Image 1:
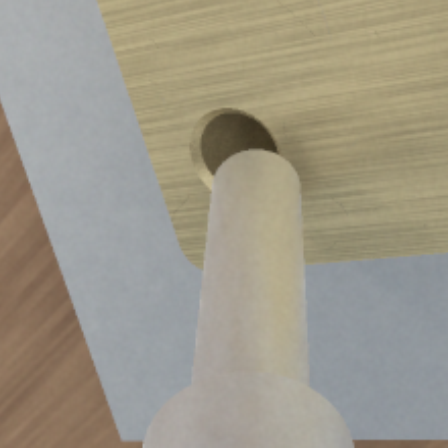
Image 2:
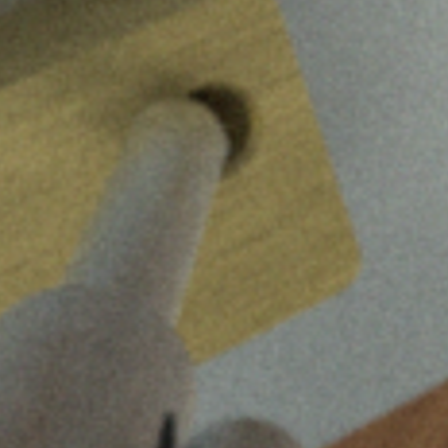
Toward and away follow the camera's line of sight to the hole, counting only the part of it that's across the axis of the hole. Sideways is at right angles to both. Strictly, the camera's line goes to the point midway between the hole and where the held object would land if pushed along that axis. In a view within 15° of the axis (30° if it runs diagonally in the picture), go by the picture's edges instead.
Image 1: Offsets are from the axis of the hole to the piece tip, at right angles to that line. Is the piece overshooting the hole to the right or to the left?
right
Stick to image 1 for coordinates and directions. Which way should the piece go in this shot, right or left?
It should go left.
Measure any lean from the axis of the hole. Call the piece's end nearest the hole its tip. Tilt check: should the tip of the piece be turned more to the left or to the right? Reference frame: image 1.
right
